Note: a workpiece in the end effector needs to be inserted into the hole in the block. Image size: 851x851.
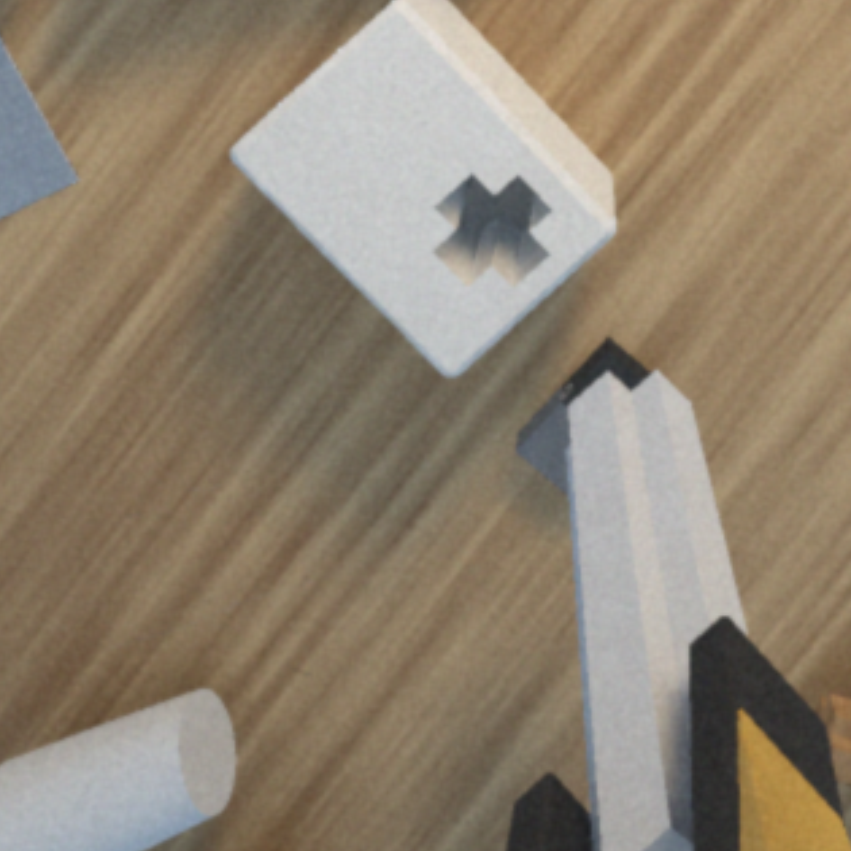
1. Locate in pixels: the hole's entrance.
(492, 230)

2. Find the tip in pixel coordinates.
(628, 426)

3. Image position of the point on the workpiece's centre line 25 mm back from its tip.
(643, 519)

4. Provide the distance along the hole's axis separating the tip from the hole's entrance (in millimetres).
18.2

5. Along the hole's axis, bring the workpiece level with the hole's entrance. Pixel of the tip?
(625, 379)

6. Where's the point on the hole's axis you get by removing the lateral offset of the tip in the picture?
(484, 266)

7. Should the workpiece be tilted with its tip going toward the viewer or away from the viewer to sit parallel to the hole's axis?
away

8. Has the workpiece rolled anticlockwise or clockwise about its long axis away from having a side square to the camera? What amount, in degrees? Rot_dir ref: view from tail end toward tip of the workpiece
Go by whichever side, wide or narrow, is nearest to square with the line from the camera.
34 degrees anticlockwise

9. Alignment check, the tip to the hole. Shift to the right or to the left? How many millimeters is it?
28.8 mm left

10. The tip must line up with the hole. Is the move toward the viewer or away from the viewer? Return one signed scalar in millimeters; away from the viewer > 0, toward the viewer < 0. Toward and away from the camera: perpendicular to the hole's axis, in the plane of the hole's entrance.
-30.4
